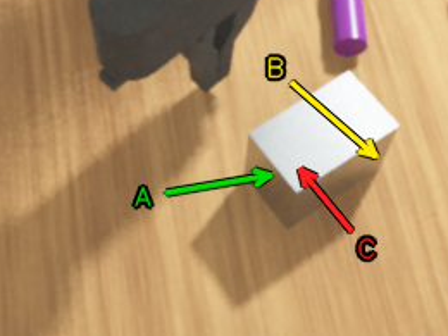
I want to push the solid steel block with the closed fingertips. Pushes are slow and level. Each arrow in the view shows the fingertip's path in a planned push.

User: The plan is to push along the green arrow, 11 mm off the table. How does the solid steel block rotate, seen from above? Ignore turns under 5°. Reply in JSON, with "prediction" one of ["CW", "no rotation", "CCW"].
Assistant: {"prediction": "no rotation"}
